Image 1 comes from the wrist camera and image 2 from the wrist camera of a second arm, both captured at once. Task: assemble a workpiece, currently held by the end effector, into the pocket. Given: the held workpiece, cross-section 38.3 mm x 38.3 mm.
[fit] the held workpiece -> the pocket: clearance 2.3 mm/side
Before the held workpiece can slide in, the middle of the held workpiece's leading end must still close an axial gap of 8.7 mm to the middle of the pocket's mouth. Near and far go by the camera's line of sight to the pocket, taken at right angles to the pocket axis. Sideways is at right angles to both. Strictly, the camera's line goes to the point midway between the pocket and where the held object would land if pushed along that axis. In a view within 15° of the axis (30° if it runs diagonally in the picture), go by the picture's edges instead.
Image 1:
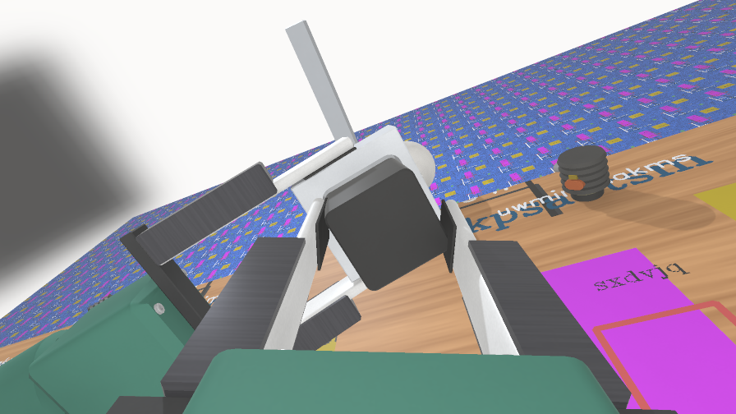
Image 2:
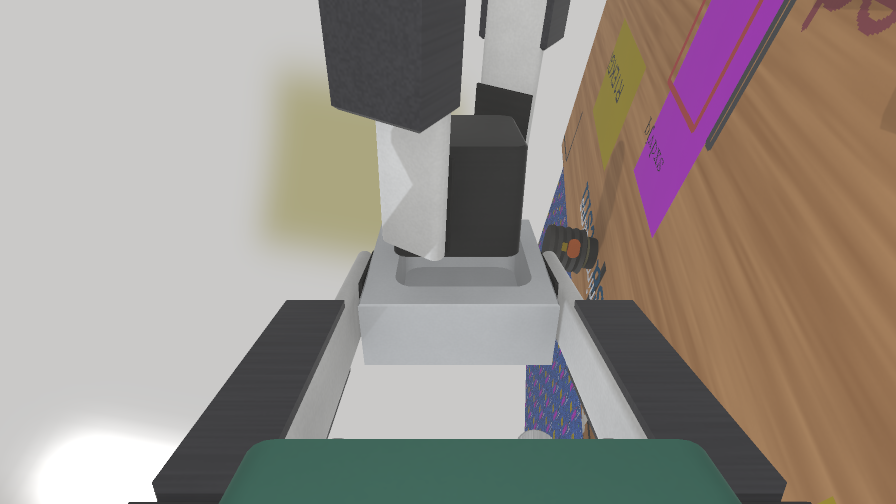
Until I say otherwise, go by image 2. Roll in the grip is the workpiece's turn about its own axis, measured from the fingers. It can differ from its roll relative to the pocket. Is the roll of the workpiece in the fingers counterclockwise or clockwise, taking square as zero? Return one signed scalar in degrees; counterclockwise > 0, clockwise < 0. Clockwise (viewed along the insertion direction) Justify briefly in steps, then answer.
Across its leading end, its midline runs from (401, 229) to (510, 229)
Square in the fingers, that would run from (410, 218) to (506, 242)
So it's rolled about 30° counterclockwise
Final answer: 30

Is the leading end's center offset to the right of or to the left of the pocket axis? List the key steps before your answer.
Leading end at (455, 229), pocket at (462, 252)
Gap along the axis ≈ 8.7 mm
Pushed straight in, it lands at (455, 252)
Its miss has a component of 6.5 px left
Scale that way ≈ 2.89 px/mm
Offset = 6.5 / 2.89 = 2.2 mm
Final answer: Left

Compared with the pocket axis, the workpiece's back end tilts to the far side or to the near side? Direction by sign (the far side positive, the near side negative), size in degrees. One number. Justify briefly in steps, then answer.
Leading end at (455, 229)
30 mm back along its center line: (456, 141)
If it were straight, that would be at (456, 141)
The difference has a component of 0.0 px to the far side
At about 0.91 px/mm, that's 0.0 / 0.91 = 0.0 mm
Its back end leans asin(0.0 / 30) = 0° that way
Final answer: 0
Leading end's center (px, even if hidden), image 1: (378, 210)
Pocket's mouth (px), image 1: (377, 209)
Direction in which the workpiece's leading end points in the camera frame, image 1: [-0.11, -0.25, 0.96]
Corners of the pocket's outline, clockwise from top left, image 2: (405, 225), (516, 225), (534, 286), (393, 286)
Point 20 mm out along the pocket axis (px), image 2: (463, 198)
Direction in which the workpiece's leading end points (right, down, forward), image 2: [0.00, 0.87, 0.49]
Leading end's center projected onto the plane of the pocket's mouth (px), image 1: (375, 205)
